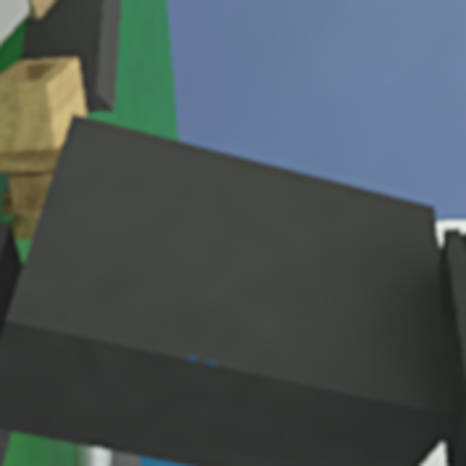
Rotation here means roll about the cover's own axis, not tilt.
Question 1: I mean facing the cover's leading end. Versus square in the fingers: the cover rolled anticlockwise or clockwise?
anticlockwise
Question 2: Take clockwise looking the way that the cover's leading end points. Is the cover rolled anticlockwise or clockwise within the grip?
clockwise
